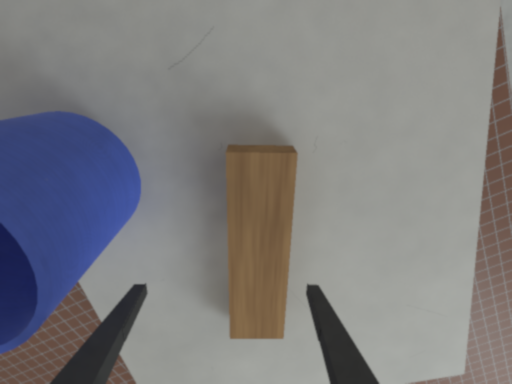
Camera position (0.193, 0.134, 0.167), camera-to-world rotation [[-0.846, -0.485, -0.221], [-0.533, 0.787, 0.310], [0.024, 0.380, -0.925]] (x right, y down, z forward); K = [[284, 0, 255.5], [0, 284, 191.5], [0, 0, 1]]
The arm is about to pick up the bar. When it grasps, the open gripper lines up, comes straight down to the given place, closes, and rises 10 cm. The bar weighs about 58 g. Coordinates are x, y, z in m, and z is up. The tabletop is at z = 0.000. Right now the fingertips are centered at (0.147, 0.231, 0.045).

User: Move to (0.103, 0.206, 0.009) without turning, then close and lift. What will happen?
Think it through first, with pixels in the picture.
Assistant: Open fingertips: (243, 252) and (372, 253)
Their height above the table: 0.009 m
Way in: a finger hits the bar at (243, 256).
Answer: A finger hits the bar on the way in.

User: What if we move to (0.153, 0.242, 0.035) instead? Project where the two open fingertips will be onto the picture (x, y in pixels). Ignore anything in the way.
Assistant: (134, 285) and (283, 286)

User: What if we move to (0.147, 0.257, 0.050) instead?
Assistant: (123, 328) and (280, 327)

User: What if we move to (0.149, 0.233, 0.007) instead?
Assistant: (161, 250) and (291, 251)

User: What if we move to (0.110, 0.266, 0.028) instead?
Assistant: (185, 330) and (314, 330)

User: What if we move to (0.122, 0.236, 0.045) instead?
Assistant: (185, 312) and (336, 312)

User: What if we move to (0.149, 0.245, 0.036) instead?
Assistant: (139, 293) and (288, 293)

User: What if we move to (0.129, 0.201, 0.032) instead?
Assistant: (207, 249) and (359, 250)
